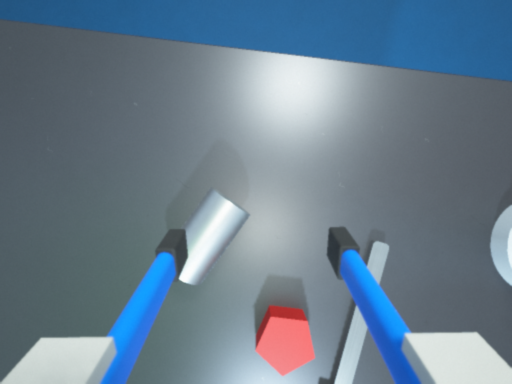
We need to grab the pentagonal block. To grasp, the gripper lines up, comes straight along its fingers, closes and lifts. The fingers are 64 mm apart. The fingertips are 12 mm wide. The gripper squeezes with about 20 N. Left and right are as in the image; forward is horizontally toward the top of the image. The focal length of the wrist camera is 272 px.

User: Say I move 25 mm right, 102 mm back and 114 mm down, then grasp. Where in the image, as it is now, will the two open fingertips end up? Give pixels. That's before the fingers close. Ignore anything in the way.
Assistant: (249, 339) and (323, 338)

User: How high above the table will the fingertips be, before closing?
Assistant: 13 mm

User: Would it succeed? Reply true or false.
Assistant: true
